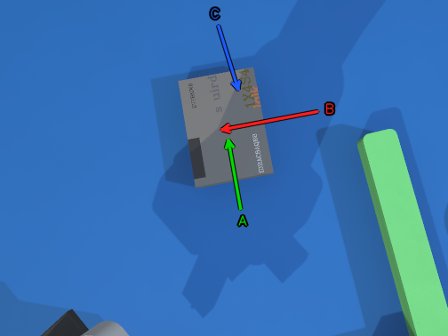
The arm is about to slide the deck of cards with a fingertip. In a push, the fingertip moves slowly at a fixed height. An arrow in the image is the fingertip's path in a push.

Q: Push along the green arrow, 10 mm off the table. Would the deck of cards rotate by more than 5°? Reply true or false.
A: false

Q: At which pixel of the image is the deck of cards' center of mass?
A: [226, 127]
